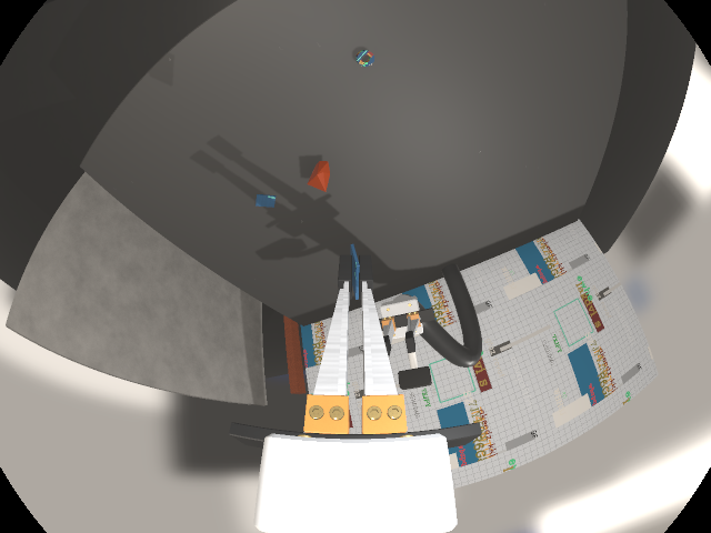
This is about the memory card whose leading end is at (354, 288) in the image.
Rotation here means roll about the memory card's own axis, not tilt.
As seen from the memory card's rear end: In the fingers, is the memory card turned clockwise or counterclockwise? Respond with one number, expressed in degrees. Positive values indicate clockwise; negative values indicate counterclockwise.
-9

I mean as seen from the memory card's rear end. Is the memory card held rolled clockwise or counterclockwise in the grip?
Counterclockwise

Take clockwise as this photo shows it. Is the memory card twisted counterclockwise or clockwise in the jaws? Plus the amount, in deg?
Counterclockwise, 9 deg
